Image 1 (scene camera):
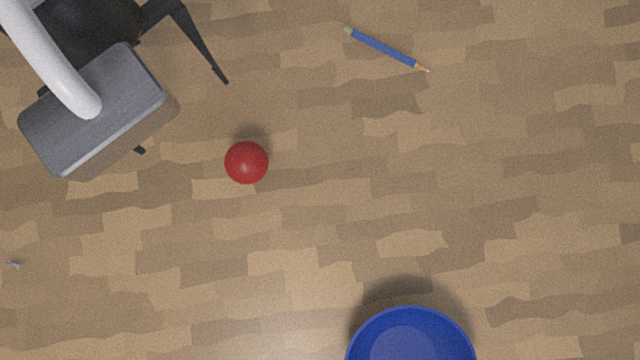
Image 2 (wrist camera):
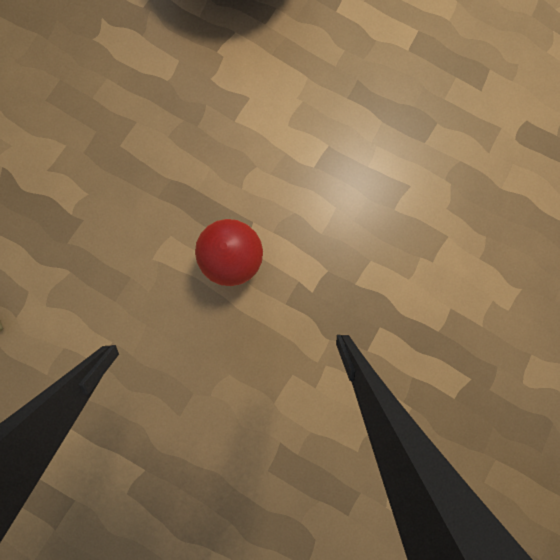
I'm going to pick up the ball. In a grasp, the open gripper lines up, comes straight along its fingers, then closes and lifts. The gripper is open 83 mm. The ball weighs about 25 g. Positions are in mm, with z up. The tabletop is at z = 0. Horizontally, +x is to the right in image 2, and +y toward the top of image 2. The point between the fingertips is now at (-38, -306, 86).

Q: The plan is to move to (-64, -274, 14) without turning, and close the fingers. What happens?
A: A finger catches its edge, and pushes it aside.

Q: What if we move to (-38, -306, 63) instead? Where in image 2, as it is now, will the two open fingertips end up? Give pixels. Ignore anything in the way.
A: (147, 340) and (324, 332)
